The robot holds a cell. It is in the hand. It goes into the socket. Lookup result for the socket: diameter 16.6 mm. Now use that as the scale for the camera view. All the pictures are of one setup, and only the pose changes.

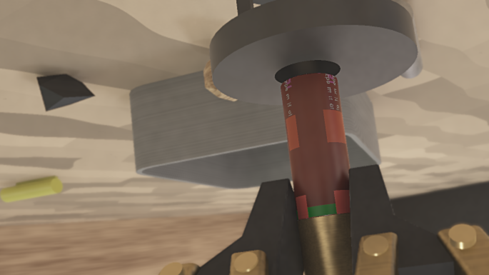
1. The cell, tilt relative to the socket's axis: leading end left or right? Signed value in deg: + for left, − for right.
0
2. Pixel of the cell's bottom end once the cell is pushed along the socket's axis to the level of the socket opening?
[307, 73]

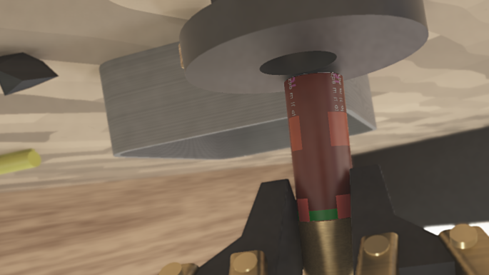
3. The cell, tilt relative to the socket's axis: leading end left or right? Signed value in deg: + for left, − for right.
-4
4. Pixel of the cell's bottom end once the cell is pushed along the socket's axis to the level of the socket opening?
[312, 76]

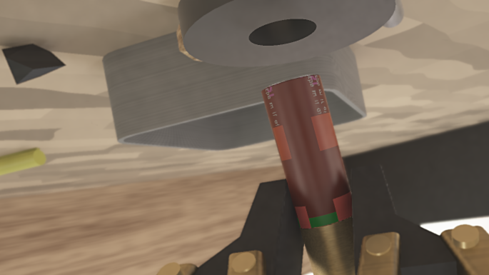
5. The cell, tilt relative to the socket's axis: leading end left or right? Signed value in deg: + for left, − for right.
4
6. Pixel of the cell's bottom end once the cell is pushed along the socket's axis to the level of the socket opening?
[279, 29]

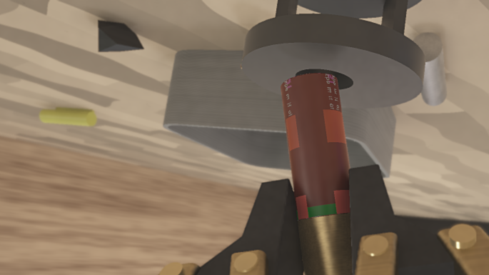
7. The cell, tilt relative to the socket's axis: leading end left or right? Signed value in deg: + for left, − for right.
15
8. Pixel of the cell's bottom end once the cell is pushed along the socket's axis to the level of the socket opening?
[312, 58]

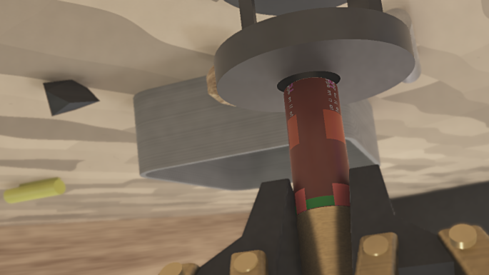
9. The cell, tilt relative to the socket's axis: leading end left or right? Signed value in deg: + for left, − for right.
-1
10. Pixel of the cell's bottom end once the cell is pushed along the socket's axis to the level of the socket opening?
[309, 85]
